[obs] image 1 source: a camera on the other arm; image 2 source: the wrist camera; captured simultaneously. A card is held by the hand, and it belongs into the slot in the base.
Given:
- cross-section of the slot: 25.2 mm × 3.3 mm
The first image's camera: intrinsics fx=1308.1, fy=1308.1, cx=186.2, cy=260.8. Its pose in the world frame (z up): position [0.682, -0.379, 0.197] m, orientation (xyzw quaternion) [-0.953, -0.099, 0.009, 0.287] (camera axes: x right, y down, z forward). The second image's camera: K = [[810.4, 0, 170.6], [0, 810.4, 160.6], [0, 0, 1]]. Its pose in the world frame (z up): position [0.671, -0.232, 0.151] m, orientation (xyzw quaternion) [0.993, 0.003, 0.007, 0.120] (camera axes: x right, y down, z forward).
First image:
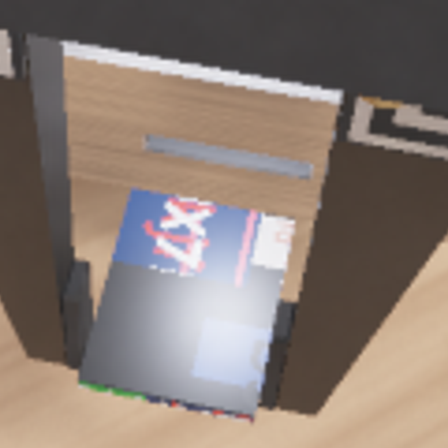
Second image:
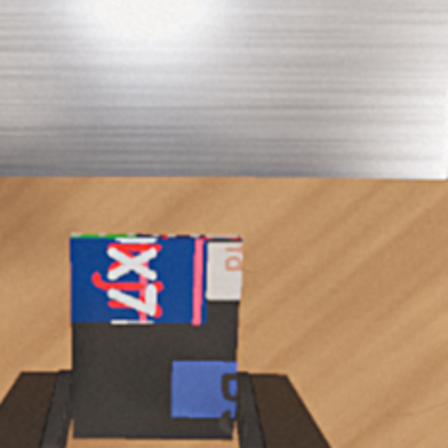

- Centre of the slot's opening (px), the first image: (227, 157)
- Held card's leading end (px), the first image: (212, 206)
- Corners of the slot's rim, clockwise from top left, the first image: (146, 135), (310, 165), (308, 178), (146, 149)
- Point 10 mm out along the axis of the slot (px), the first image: (215, 209)
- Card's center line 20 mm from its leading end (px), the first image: (184, 324)
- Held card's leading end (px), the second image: (156, 236)
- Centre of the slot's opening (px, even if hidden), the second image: (158, 146)
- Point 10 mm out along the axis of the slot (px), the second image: (158, 214)
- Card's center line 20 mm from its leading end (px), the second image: (154, 364)
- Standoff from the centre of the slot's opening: 0.012 m
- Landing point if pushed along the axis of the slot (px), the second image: (156, 152)
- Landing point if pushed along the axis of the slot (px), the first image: (227, 142)

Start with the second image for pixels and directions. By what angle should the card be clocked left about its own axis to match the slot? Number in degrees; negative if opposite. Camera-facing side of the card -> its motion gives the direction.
0

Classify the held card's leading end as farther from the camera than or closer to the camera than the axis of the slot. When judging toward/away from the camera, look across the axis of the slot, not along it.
Closer

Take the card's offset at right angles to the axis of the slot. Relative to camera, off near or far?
Near

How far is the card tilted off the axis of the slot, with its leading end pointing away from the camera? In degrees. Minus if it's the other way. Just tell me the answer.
-2
